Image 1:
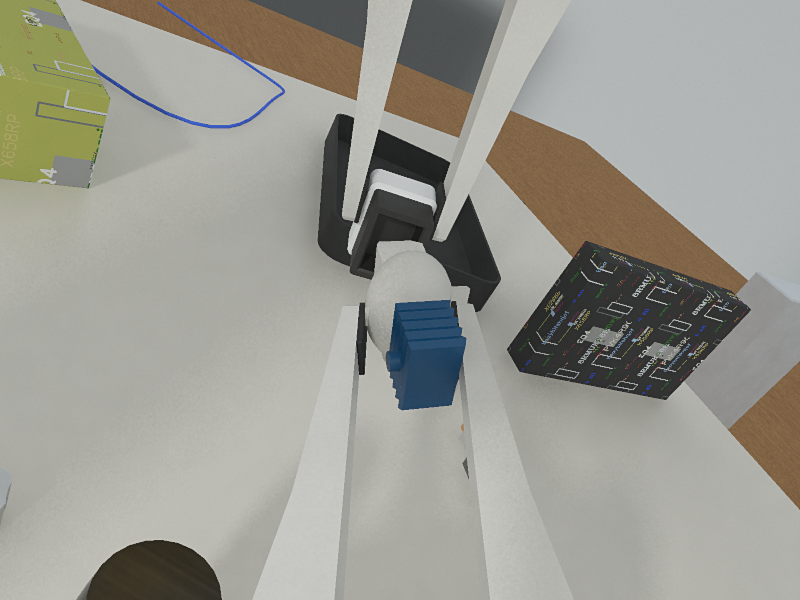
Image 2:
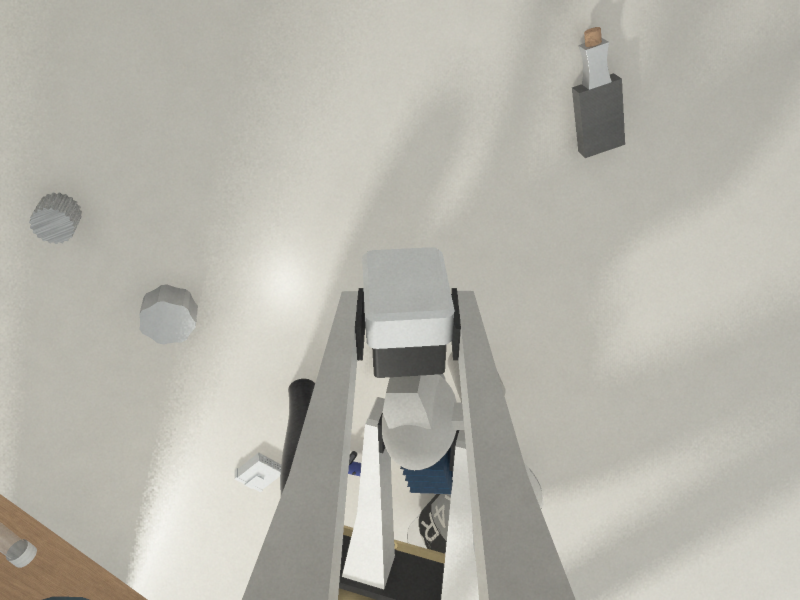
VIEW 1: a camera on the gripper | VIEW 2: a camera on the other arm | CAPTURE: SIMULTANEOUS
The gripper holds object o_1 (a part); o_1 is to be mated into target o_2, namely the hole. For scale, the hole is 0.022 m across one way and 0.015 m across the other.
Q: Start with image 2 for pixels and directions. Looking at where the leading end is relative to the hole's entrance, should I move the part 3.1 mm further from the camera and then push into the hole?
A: Not yet. Swing the part's back end 12° to the left, pivoting on its leading end. Twist it 14° clockwise, as seen from its back end. Then make that move, and guide it straight in.

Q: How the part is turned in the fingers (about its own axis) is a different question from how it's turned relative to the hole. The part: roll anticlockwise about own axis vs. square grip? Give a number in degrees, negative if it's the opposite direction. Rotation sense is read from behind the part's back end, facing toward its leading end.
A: -7
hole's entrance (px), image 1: (390,249)
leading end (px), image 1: (392,260)
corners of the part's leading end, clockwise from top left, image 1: (378,241), (410,240), (405,278), (375,280)
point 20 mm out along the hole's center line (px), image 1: (390,285)
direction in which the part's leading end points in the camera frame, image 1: [-0.21, -0.64, 0.73]
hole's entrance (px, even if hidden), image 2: (406,342)
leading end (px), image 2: (405,374)
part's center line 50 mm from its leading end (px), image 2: (435,464)
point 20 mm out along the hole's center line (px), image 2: (406,385)
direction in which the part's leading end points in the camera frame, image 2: [-0.22, -0.73, -0.64]
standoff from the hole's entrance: 11.0 mm
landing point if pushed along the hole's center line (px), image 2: (405,349)
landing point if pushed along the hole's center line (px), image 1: (392,242)
